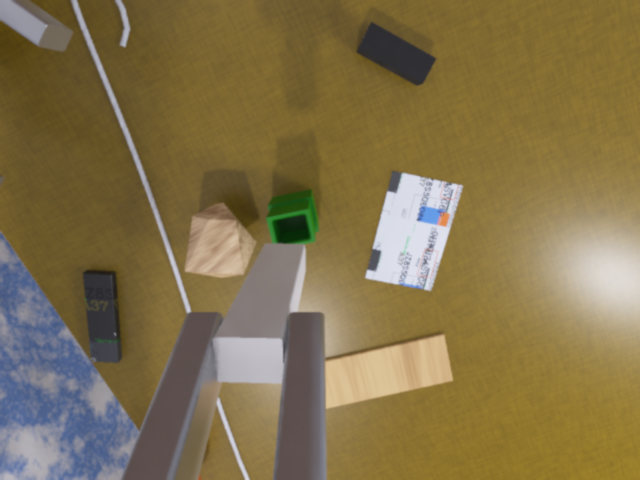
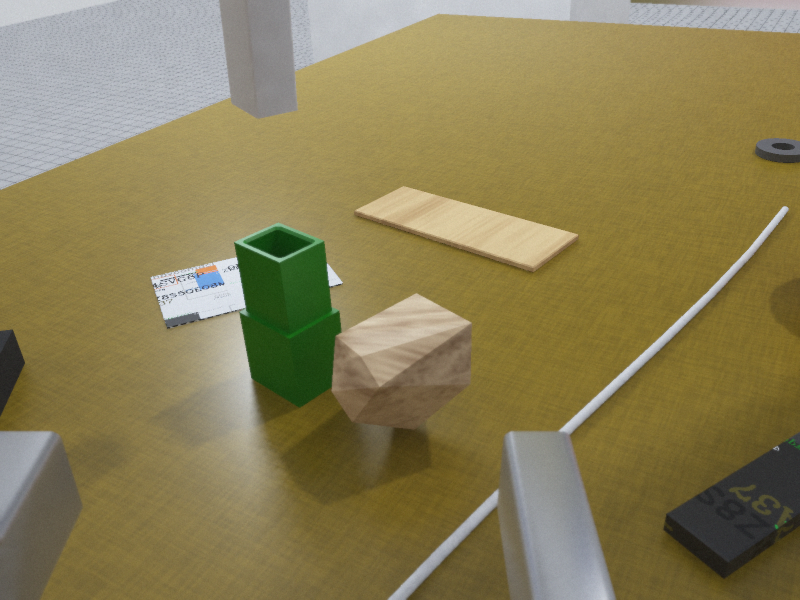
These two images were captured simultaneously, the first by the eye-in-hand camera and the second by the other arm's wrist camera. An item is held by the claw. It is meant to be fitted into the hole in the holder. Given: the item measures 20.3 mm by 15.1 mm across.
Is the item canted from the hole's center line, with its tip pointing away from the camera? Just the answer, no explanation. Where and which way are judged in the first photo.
no
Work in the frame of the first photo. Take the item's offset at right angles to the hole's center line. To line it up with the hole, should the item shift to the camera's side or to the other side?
the camera's side
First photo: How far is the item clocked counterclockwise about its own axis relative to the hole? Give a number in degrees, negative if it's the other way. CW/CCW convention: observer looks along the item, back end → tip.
-12
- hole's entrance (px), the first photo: [291, 229]
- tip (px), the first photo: [284, 258]
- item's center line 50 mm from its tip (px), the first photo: [269, 302]
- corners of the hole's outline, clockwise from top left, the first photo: [271, 221], [305, 214], [310, 238], [277, 245]
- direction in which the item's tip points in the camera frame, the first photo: [0.04, -0.30, 0.95]
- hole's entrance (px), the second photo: [278, 241]
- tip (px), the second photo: [264, 106]
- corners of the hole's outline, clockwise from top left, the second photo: [244, 241], [277, 226], [313, 241], [280, 257]
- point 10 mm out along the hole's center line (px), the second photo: [275, 216]
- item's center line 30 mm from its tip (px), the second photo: [255, 12]
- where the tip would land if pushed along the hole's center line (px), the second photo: [283, 240]
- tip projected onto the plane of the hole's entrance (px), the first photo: [290, 232]
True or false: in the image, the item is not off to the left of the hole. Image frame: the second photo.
True
